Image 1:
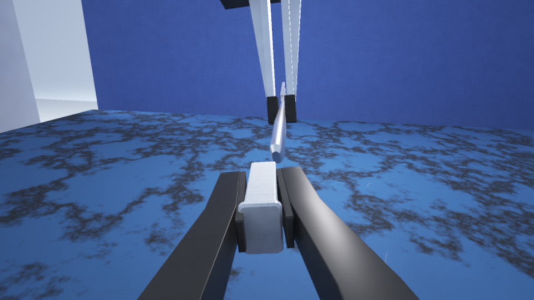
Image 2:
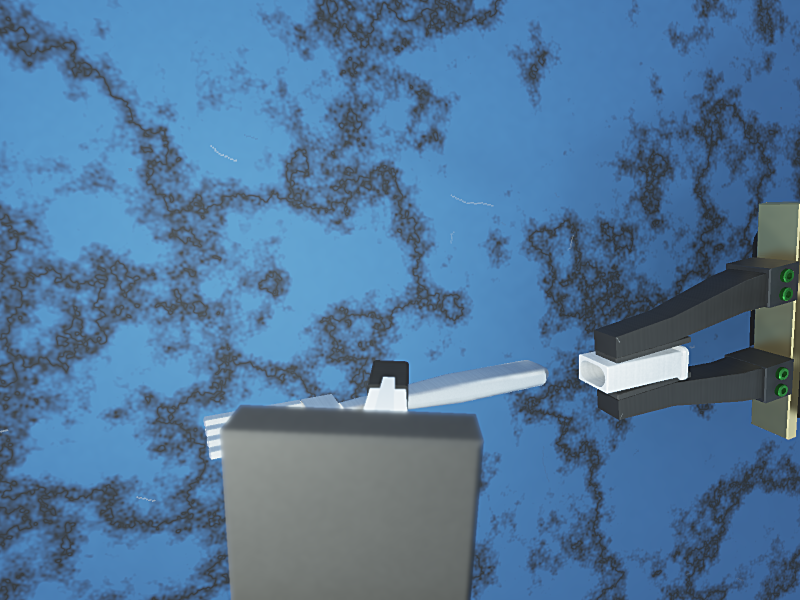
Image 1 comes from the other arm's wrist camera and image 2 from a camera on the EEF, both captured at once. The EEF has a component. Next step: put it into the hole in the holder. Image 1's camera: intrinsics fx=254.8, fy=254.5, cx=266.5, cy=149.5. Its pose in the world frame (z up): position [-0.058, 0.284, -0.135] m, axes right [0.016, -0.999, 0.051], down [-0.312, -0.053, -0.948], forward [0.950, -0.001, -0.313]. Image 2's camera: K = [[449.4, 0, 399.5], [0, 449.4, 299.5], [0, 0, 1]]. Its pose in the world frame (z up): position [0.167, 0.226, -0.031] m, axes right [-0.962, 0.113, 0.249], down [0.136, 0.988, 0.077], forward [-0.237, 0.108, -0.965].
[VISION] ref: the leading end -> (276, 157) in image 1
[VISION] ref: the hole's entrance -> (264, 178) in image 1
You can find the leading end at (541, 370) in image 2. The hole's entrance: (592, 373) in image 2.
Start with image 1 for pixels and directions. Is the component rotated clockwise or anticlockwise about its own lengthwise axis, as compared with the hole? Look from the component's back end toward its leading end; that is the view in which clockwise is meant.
clockwise
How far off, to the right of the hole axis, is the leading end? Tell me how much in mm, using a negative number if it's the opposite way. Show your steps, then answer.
Leading end at (276, 157), hole at (264, 178)
Gap along the axis ≈ 24.3 mm
Pushed straight in, it lands at (277, 176)
Its miss has a component of 12.8 px to the right
Scale that way ≈ 2.12 px/mm
Offset = 12.8 / 2.12 = 6.0 mm
So: 6.0
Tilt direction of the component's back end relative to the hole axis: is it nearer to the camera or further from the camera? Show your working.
Leading end at (276, 157)
50 mm back along its center line: (281, 120)
If it were straight, that would be at (275, 132)
The difference has a component of 12.4 px nearer to the camera
At about 1.32 px/mm, that's 12.4 / 1.32 = 9.4 mm
Its back end leans asin(9.4 / 50) = 11° that way, so its leading end points further from the camera
So: nearer
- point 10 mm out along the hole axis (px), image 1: (265, 169)
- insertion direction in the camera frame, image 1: [-0.02, 0.34, -0.94]
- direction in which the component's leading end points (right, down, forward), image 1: [-0.10, 0.51, -0.86]
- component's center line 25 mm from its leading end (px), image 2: (489, 381)
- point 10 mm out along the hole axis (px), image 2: (571, 378)
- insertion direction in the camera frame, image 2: [0.95, -0.14, 0.26]
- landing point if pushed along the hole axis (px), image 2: (593, 359)
